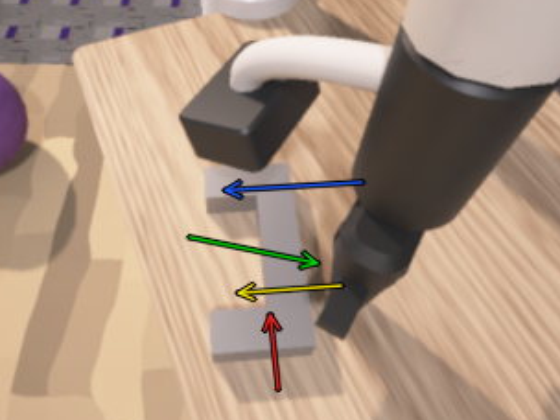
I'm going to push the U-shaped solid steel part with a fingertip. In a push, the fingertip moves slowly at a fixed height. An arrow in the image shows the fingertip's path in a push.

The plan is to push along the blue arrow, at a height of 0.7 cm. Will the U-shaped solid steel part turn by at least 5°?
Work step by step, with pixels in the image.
The push goes from [362, 182] to [225, 190].
In the image, it goes mostly left.
The center of mass is at [264, 254].
The push's line passes above the center of mass.
Pushing left, above the center of mass, turns it counterclockwise.
Answer: Yes
